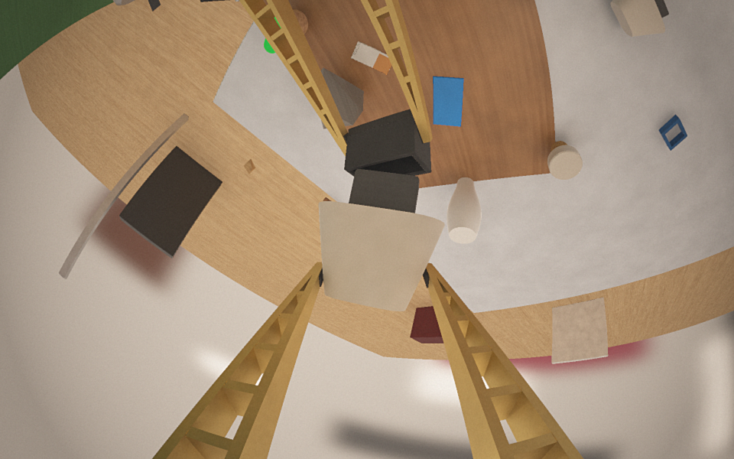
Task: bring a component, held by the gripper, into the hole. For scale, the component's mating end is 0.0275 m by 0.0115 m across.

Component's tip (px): (388, 176)
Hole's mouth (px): (387, 171)
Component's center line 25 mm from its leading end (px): (378, 232)
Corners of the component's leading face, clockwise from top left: (357, 168), (418, 176), (418, 184), (362, 177)
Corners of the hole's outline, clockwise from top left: (351, 171), (411, 156), (424, 171), (367, 183)
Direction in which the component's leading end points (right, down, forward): [0.19, -0.97, 0.12]
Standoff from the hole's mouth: 4 mm
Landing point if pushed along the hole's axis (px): (388, 168)
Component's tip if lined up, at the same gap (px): (387, 179)
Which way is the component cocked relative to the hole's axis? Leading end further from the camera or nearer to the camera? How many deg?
8.2° nearer
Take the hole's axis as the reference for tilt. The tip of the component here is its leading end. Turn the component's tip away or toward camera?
away
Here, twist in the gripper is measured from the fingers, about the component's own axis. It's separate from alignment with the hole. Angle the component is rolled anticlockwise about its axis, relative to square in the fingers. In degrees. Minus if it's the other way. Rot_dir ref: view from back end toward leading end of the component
8.8
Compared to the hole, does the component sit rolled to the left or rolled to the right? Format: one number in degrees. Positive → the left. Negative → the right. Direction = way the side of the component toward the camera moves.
-23.1
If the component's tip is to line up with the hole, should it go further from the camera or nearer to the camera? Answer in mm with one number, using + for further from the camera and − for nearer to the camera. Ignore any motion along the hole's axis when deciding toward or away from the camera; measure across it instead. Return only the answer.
3
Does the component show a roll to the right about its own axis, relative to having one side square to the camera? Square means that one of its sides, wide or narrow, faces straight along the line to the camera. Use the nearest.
No
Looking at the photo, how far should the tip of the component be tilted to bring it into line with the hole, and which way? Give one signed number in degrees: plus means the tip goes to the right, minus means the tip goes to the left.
-7.9°
